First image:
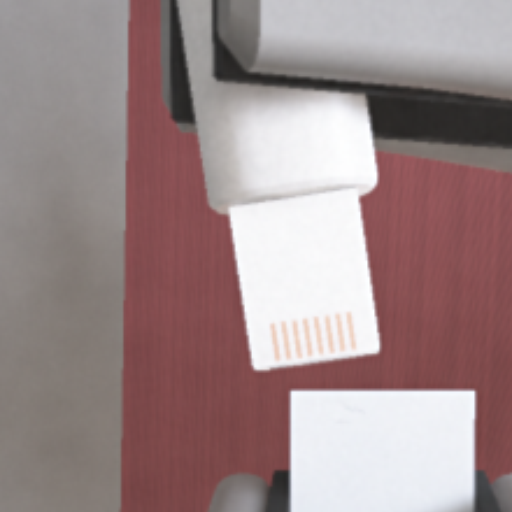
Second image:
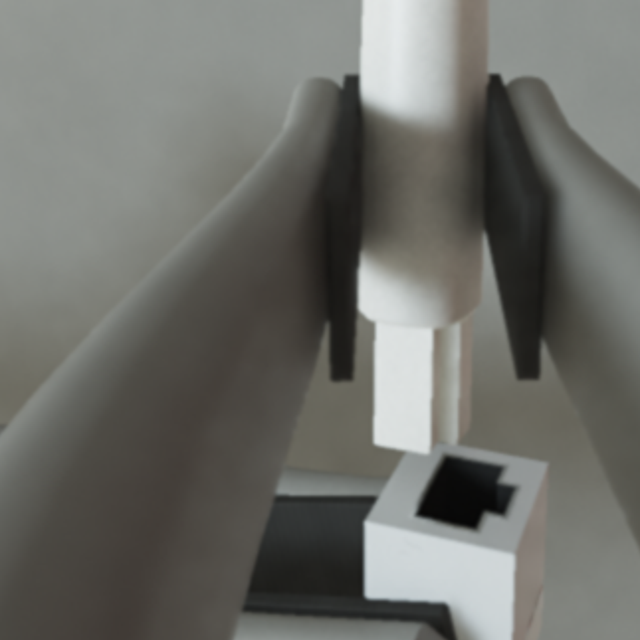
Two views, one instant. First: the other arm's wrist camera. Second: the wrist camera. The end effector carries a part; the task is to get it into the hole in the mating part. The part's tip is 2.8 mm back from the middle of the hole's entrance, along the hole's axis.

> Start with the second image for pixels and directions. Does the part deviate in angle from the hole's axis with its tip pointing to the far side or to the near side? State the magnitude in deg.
9 degrees to the near side
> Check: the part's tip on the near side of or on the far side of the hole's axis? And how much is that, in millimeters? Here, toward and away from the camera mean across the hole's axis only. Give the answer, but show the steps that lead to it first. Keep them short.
The second image: tip at (418, 430), hole at (460, 491)
The first image: tip at (318, 361), hole at (379, 392)
Let g be the gap along the axis, d the offset away from the second image's camera, and s the offset to the right in the second image
s ≈ -4.8 mm
In the second image it looks 6.6 mm out along the axis: 0.81 g + 0.58 d + 0.01 s = 6.6
In the first image it looks -5.7 mm across the axis (right is positive): -0.95 d - 0.32 s = -5.7
Solving: g = 2.8 mm, d = 7.6 mm
So: 7.6 mm to the far side
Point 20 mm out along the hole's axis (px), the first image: (380, 187)
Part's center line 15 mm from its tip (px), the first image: (294, 199)
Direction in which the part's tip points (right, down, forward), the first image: [0.15, 0.99, 0.09]
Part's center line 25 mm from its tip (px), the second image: (422, 223)
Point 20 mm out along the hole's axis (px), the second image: (462, 329)
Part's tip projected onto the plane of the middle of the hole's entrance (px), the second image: (418, 450)
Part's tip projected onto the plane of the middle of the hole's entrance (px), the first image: (318, 391)
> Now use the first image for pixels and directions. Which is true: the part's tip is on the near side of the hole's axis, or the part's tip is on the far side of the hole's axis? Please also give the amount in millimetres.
6.9 mm to the near side
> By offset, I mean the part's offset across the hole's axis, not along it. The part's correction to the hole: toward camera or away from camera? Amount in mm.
Away from camera, 6.9 mm.
